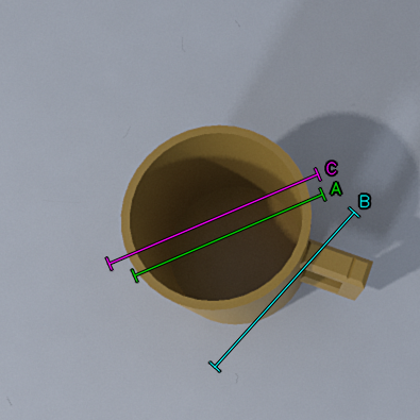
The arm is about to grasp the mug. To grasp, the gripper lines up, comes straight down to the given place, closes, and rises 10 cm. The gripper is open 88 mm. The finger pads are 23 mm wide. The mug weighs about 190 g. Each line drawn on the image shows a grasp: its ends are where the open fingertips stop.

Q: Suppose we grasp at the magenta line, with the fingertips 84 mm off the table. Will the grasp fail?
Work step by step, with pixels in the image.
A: Open fingertips: [109, 263] and [317, 174]
Way in: clear.
Between the pads: nothing. They close 3 mm short of it.
Answer: Yes
